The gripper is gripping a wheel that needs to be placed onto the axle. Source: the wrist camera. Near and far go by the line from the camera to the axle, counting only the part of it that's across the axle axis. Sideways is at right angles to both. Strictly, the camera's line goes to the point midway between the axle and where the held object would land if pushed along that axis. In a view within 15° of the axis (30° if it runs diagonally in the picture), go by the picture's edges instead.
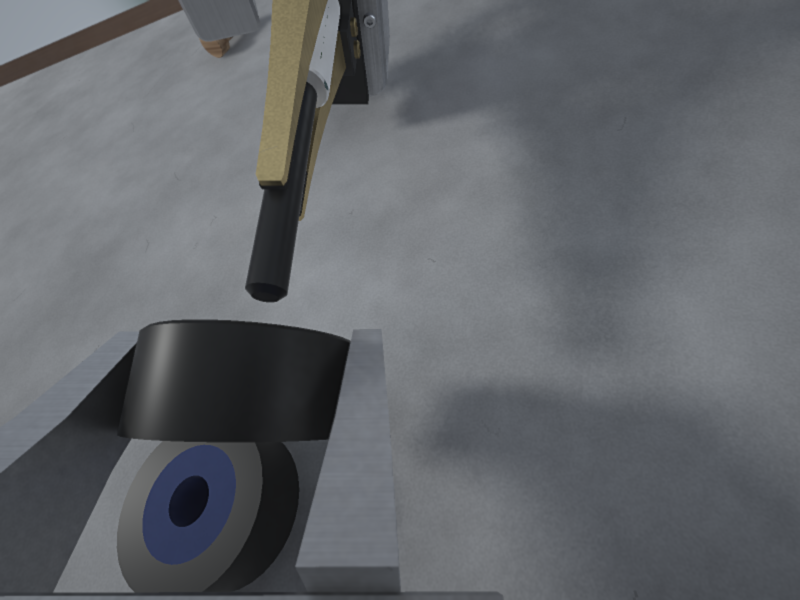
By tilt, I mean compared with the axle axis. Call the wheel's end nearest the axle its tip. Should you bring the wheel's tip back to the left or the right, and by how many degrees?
The right, 2°
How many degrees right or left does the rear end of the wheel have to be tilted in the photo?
2° left.
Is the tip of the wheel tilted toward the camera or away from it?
toward
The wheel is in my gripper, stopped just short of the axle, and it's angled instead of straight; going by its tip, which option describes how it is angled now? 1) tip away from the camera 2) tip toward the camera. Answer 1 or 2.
2
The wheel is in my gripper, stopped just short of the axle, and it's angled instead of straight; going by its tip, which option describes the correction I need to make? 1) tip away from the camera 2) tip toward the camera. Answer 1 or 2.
1
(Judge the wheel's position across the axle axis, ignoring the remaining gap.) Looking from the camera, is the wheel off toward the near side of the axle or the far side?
Far side
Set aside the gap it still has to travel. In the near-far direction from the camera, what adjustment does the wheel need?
Move it nearer the camera.
